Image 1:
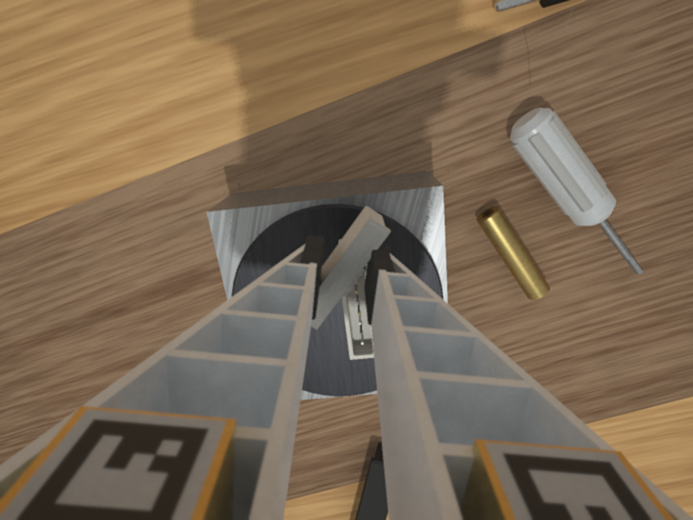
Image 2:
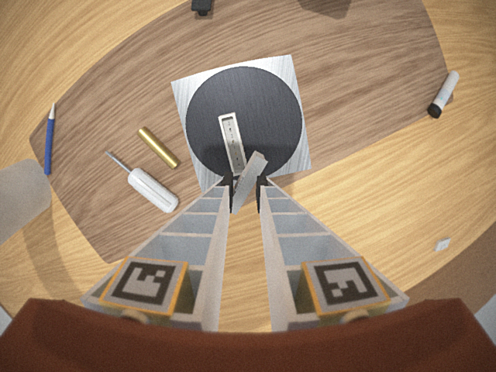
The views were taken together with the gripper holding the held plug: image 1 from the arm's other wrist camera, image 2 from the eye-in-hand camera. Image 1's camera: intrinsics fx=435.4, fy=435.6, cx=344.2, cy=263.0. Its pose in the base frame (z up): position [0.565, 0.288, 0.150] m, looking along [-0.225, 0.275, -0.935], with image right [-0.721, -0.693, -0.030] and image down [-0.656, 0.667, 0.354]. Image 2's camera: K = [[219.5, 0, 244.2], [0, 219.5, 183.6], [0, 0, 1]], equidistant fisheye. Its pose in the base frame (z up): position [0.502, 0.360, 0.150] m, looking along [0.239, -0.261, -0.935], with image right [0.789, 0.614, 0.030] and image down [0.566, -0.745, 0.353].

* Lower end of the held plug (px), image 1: (342, 255)
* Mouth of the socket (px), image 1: (358, 309)
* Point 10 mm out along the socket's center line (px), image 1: (358, 323)
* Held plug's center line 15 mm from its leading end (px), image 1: (342, 271)
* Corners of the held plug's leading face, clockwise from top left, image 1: (366, 204), (383, 216), (320, 301), (304, 291)
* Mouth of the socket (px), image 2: (233, 145)
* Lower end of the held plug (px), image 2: (245, 176)
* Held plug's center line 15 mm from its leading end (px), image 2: (245, 184)
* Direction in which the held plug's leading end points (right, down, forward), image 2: [0.00, -0.36, 0.93]
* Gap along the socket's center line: 1.6 mm
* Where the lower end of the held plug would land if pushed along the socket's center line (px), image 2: (245, 175)
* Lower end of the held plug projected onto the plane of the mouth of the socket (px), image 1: (342, 253)
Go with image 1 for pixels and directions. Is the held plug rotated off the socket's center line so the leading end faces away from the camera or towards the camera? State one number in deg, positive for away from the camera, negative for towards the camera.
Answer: 0.0
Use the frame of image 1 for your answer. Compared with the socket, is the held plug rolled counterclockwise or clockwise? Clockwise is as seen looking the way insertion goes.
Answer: Clockwise
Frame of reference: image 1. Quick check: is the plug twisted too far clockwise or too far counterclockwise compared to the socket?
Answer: clockwise
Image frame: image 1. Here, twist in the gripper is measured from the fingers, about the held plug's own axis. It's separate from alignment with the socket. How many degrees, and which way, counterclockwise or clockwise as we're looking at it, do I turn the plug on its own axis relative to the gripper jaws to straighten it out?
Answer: 28.5 degrees counterclockwise
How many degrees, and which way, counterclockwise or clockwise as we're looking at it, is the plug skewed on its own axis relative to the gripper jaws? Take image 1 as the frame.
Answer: 28.5 degrees clockwise
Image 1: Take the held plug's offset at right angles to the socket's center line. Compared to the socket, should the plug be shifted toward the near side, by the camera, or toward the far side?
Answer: Toward the far side, 20.9 mm.
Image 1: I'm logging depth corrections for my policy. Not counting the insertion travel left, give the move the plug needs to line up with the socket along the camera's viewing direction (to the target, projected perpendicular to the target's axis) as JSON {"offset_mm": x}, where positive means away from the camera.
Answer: {"offset_mm": 20.9}
